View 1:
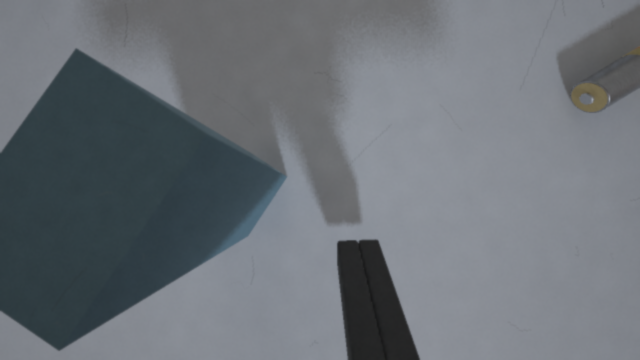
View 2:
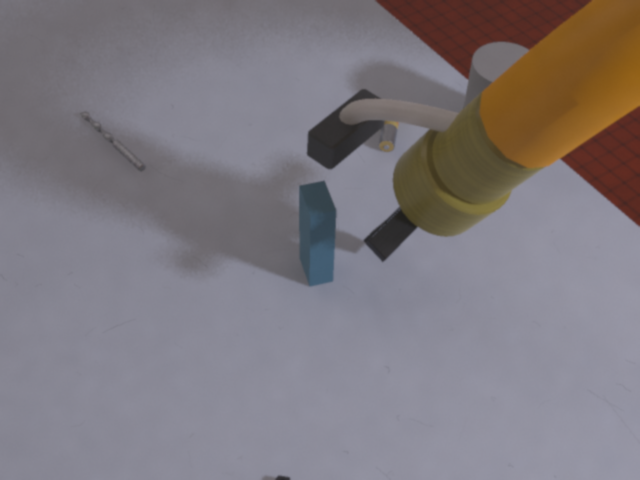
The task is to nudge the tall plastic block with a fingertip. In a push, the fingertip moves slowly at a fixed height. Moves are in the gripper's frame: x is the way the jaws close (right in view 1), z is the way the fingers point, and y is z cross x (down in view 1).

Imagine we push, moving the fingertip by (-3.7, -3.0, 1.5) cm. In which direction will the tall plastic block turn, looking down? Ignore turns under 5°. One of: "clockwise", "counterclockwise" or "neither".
counterclockwise

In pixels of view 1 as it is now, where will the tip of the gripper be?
(256, 167)

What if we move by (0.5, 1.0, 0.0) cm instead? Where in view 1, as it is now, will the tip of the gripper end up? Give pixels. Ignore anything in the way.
(369, 273)
